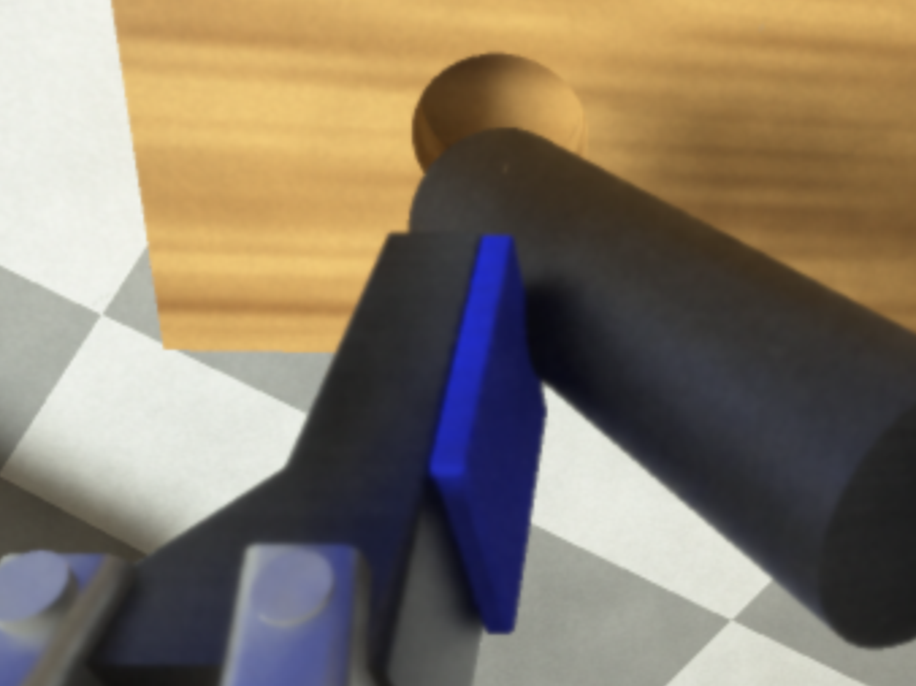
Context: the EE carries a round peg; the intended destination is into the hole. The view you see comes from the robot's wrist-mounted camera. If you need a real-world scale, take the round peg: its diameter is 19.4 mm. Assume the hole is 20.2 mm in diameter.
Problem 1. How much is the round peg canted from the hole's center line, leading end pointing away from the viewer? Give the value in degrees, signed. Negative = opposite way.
7

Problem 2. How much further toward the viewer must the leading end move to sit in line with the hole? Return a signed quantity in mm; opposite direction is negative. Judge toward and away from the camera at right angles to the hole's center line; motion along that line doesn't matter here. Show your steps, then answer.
Leading end at [499, 220], hole at [501, 138]
Gap along the axis ≈ 19.5 mm
Pushed straight in, it lands at [500, 148]
Its miss has a component of 10.6 px away from the viewer
Scale that way ≈ 8.06 px/mm
Offset = 10.6 / 8.06 = 1.3 mm
Answer: 1.3

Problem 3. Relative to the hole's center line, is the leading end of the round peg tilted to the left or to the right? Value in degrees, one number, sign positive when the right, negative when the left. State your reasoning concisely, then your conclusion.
Leading end at [499, 220]
50 mm back along its center line: [805, 428]
If it were straight, that would be at [494, 546]
The difference has a component of 312.4 px to the right
At about 14.42 px/mm, that's 312.4 / 14.42 = 21.7 mm
Its tail end leans asin(21.7 / 50) = 26° that way, so its leading end points to the left
Answer: -26

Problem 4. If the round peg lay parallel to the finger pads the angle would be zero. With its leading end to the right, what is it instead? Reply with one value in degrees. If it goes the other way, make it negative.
-36

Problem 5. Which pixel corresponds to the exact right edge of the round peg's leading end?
[581, 211]

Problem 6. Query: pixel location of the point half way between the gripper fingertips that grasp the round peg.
[742, 327]

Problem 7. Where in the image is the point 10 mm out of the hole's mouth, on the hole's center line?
[500, 172]

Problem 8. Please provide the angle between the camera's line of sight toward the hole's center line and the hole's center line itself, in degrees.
21°
